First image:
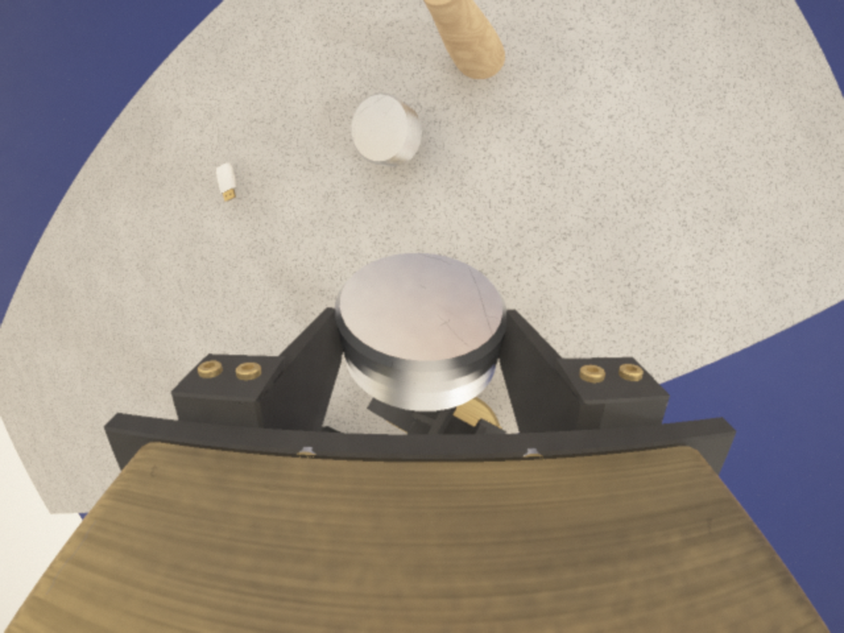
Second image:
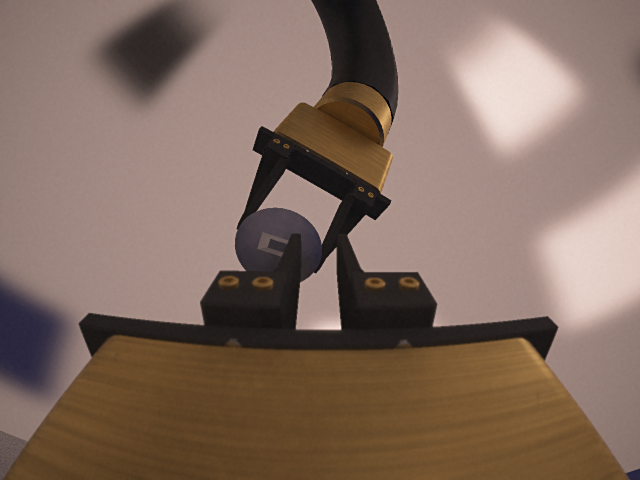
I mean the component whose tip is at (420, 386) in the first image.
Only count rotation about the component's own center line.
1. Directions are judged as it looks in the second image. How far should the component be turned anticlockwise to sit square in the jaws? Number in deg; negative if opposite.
-11

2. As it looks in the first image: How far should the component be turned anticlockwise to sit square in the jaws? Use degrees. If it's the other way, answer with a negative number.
11

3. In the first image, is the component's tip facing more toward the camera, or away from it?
Away

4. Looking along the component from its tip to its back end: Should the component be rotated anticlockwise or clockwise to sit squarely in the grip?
Clockwise
